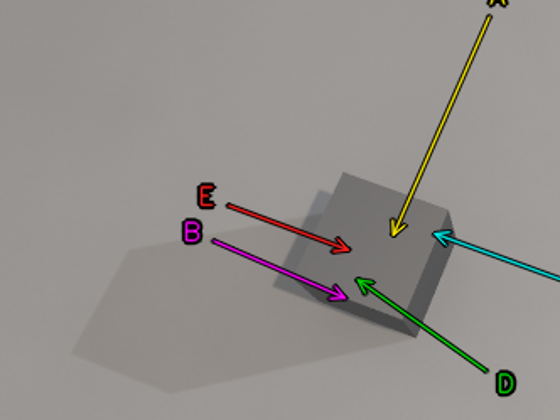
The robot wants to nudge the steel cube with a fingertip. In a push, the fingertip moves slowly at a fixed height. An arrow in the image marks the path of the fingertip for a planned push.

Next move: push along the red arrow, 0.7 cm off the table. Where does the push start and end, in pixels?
From (228, 205) to (347, 249)

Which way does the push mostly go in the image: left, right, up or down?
right

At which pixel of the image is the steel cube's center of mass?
(380, 257)

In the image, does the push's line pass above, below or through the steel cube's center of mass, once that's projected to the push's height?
Through it

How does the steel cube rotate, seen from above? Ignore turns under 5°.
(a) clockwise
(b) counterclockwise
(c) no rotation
c
